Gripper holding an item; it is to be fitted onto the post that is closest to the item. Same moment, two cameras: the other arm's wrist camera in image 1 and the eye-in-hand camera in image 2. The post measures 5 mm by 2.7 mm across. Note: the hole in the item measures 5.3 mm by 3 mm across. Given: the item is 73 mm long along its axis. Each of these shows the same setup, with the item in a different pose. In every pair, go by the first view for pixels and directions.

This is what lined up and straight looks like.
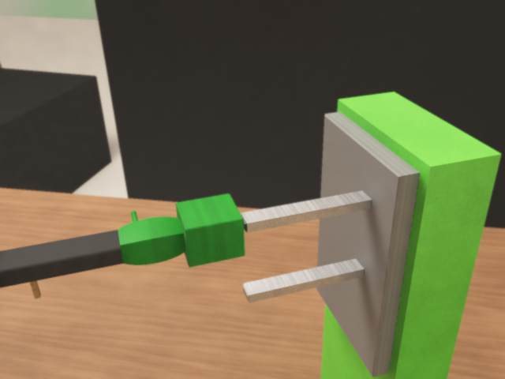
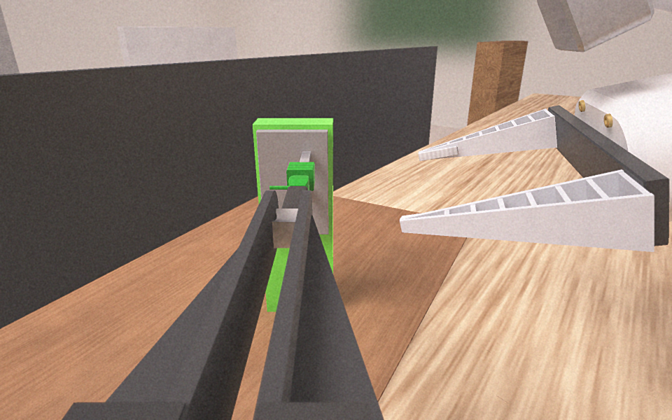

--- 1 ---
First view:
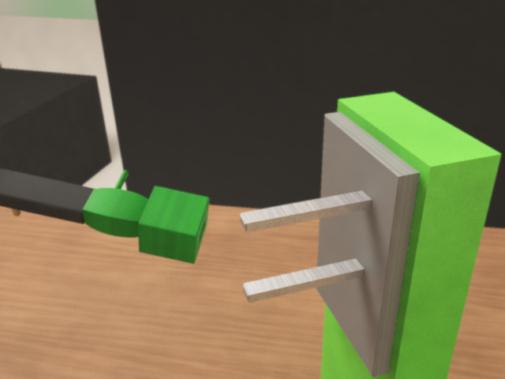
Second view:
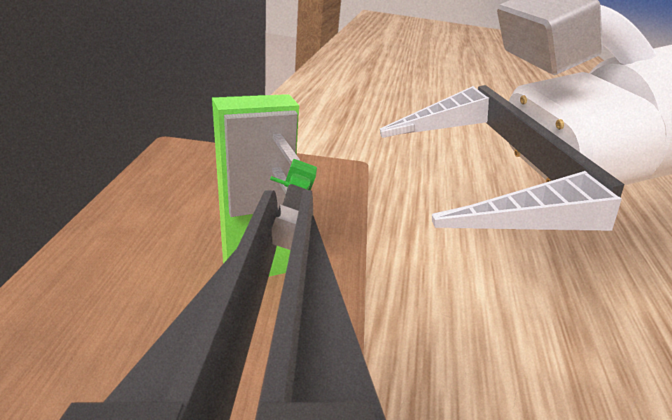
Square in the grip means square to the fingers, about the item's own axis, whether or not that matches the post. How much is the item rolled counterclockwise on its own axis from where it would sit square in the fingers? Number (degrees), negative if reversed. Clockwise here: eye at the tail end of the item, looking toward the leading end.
-21

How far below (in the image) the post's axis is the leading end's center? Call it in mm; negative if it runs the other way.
0
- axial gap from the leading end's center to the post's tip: 10 mm

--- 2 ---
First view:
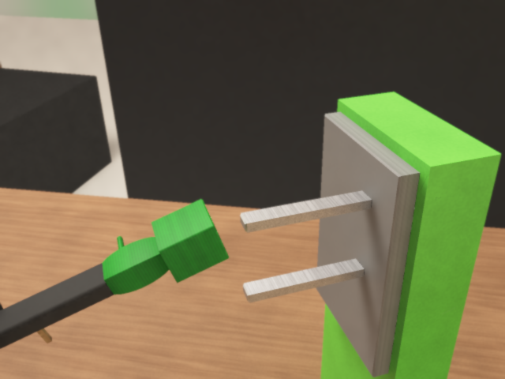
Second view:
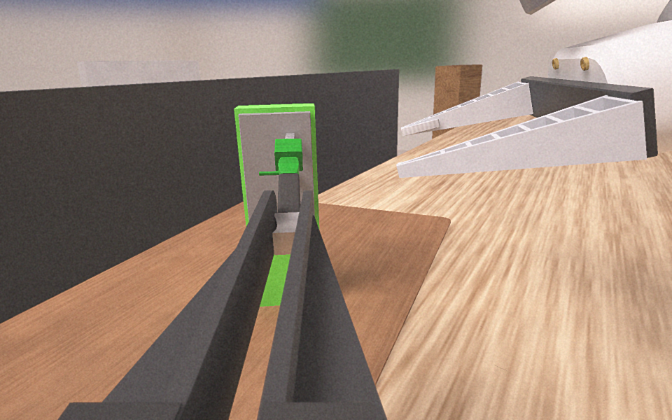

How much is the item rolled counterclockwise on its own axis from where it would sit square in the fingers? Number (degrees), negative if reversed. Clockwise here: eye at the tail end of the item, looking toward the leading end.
-1

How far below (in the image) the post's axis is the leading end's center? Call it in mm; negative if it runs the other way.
0
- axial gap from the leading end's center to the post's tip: 7 mm
